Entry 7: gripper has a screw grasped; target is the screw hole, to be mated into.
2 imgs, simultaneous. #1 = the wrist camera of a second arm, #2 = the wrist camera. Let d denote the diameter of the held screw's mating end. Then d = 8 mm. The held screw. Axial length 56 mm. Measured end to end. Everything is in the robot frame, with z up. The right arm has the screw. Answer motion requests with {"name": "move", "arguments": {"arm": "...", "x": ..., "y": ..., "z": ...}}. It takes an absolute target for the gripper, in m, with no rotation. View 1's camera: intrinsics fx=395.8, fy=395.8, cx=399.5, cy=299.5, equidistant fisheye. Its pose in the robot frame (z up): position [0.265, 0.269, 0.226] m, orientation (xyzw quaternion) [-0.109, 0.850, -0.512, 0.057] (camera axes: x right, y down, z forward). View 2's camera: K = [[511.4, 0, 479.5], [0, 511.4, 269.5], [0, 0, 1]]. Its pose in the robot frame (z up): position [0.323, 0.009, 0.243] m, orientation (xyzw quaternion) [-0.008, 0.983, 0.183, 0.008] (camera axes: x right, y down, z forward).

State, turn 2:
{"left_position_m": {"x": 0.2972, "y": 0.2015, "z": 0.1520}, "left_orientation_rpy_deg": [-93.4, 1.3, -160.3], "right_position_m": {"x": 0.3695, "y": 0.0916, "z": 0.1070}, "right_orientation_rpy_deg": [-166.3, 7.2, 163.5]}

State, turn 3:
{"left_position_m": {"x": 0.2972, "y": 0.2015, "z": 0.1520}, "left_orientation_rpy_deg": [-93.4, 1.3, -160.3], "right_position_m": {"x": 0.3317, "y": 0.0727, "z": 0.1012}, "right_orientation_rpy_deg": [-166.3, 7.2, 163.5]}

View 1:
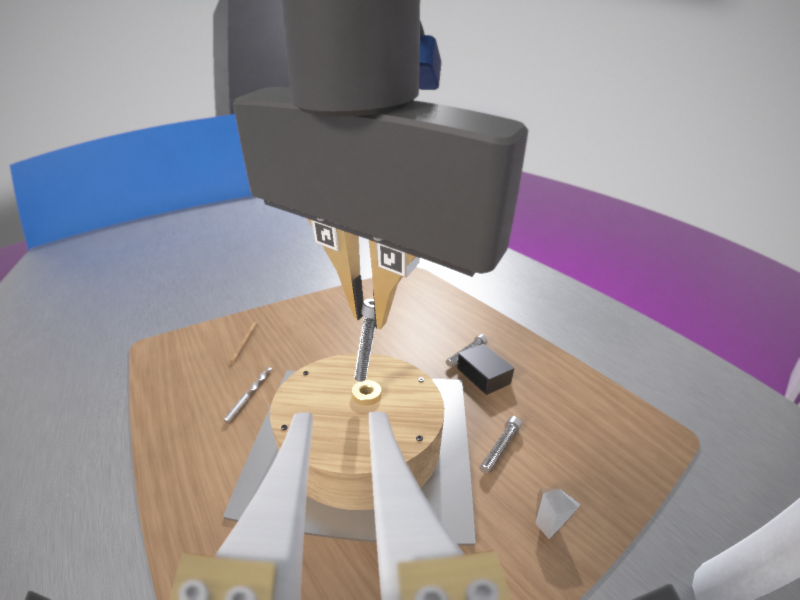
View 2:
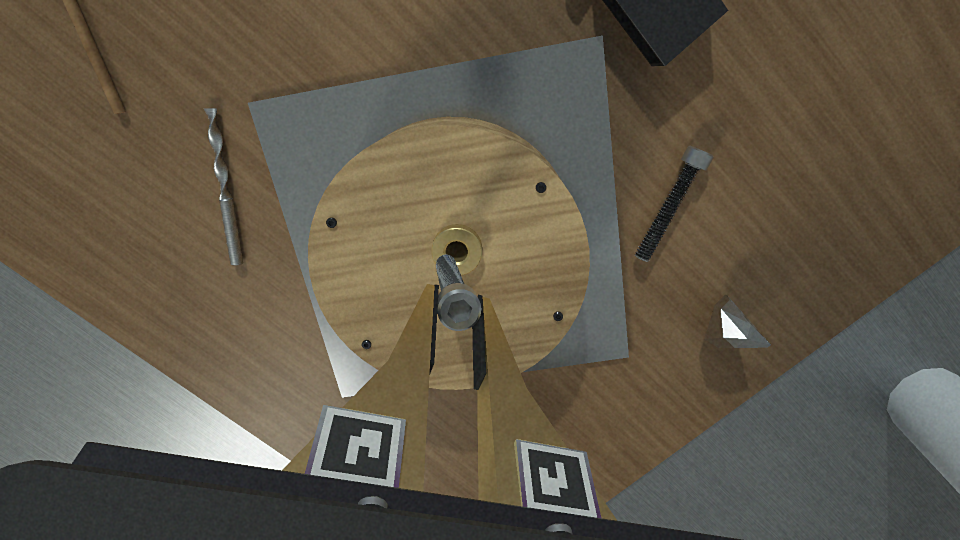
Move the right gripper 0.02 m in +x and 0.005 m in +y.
{"name": "move", "arguments": {"arm": "right", "x": 0.3517, "y": 0.0777, "z": 0.1012}}
